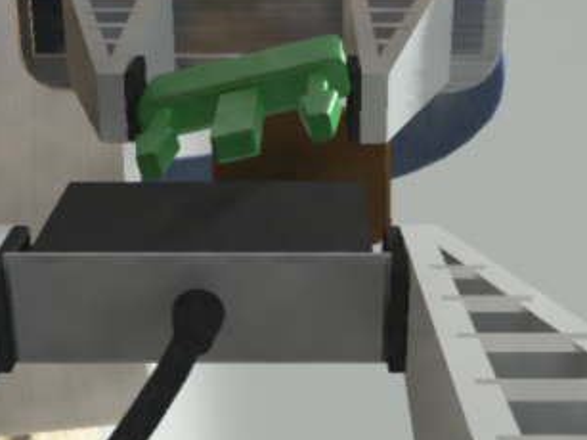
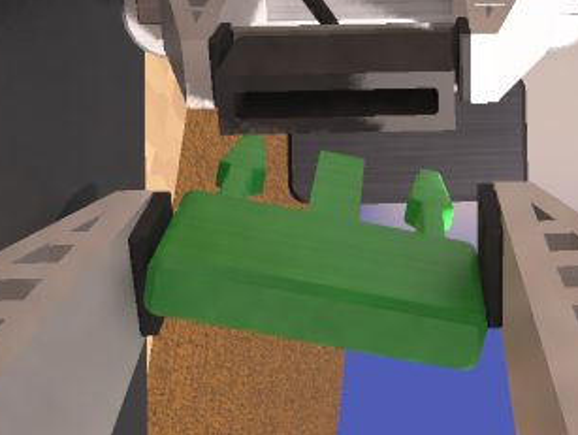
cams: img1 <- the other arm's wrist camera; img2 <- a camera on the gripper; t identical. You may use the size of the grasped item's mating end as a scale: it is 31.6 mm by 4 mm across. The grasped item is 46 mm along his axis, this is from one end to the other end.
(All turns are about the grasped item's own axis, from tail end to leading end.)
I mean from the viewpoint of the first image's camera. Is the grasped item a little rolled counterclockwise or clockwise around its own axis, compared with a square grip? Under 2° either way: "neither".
counterclockwise
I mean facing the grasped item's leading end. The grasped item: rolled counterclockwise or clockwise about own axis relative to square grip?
counterclockwise
